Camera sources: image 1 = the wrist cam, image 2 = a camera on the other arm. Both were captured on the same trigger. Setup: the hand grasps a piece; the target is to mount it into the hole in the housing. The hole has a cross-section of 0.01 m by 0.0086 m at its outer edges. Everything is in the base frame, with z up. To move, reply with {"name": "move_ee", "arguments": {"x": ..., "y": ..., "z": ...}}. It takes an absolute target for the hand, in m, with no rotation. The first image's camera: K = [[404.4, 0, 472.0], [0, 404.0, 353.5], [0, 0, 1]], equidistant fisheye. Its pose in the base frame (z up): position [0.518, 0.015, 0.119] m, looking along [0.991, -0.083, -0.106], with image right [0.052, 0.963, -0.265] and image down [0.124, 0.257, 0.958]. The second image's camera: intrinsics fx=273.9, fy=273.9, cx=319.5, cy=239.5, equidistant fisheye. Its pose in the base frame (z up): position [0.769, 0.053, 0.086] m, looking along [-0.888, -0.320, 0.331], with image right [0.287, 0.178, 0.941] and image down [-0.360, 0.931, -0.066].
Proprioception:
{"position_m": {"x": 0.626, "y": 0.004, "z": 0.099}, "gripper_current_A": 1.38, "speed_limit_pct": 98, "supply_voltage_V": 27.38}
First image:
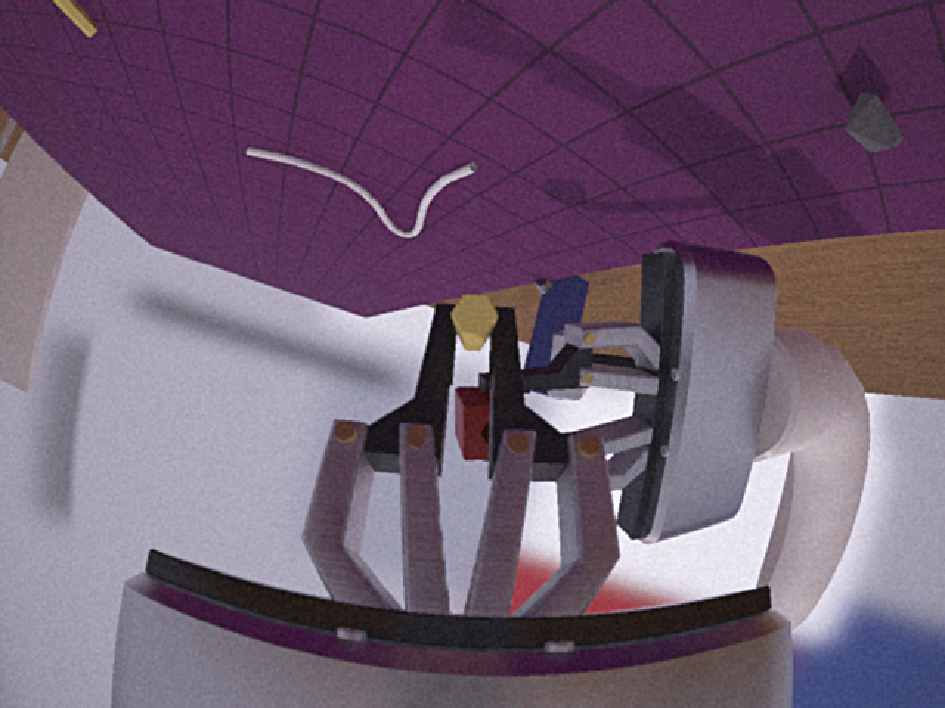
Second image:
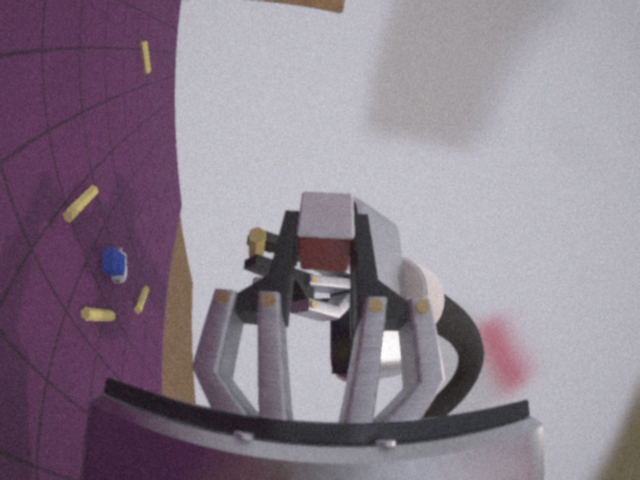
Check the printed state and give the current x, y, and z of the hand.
{"x": 0.626, "y": 0.004, "z": 0.099}
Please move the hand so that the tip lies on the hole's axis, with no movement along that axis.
{"name": "move_ee", "arguments": {"x": 0.637, "y": 0.019, "z": 0.127}}
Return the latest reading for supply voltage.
27.38 V
